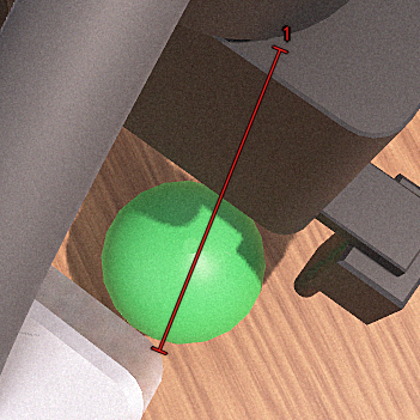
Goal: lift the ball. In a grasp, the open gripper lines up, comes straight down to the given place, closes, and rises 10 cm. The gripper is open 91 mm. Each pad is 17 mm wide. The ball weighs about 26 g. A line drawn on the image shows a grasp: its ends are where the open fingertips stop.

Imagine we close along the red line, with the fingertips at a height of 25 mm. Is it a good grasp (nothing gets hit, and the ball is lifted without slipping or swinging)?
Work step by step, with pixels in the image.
Open fingertips: (159, 350) and (280, 49)
Way in: clear.
The fingers overlap it by 19 mm from their tips.
Width at the pads: 42 mm
Once gripped, the pads press on it about 10° from head-on.
Weight: about 26 g
Center of mass: (182, 262), 3 mm horizontally from the middle of where it's gripped
The pads can hold that.
Answer: Yes.
